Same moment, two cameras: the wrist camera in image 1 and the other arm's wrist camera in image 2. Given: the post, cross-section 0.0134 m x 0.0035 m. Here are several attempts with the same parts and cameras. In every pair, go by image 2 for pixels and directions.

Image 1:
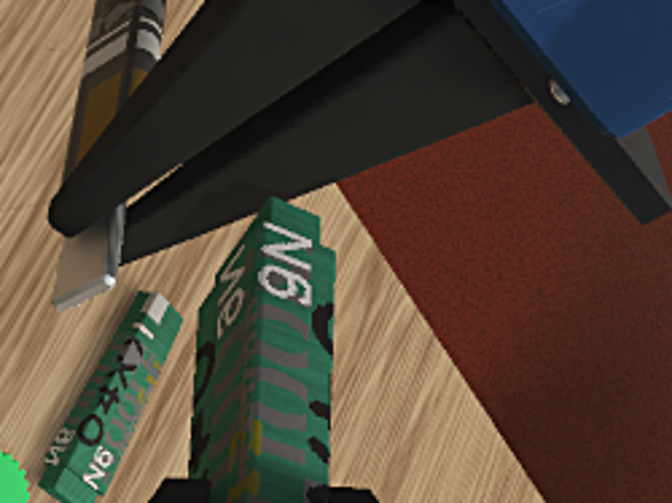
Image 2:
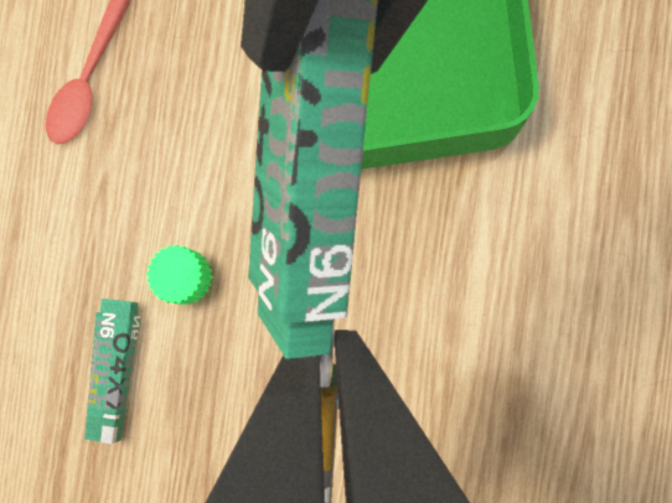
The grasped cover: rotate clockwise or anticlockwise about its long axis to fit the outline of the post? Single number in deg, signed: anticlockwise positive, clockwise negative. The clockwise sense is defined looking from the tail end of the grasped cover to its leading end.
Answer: -27.2

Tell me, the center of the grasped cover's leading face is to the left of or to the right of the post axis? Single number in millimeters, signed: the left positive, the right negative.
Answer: 8

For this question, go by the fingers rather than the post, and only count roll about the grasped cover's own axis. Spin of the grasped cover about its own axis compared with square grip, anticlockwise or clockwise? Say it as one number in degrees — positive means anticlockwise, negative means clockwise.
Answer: -24.1

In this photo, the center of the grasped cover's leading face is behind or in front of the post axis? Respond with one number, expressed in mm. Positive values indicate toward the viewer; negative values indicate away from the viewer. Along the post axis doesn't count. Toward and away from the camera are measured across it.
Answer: 33

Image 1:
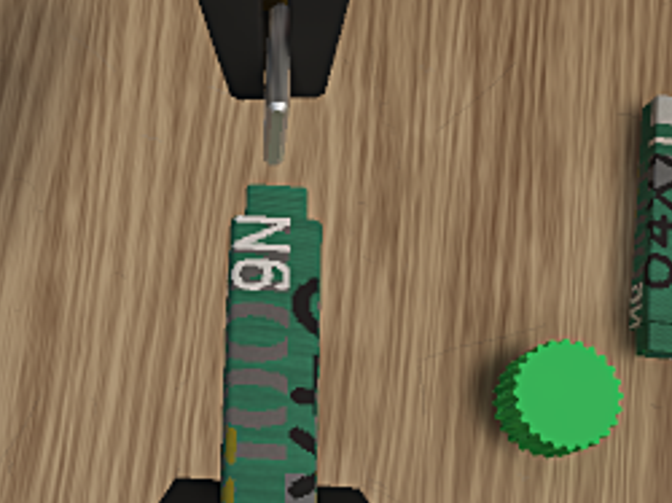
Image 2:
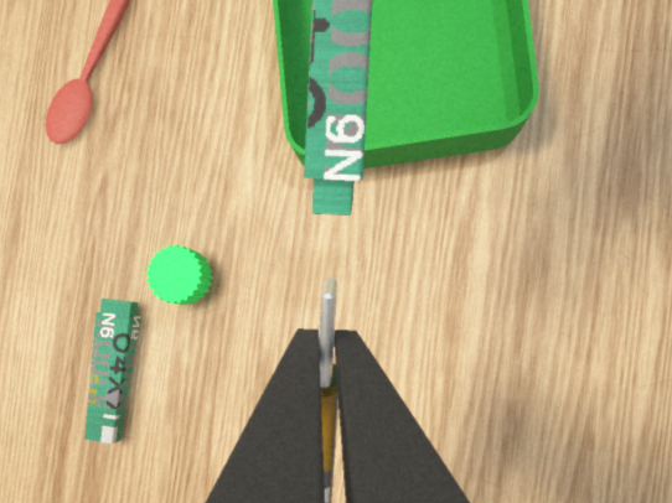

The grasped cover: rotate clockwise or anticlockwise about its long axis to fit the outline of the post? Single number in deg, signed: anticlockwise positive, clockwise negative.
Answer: 0.0

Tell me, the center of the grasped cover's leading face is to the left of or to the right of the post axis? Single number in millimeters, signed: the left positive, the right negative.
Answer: 0

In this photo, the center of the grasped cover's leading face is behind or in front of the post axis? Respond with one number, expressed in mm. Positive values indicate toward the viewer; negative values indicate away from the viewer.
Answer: 0
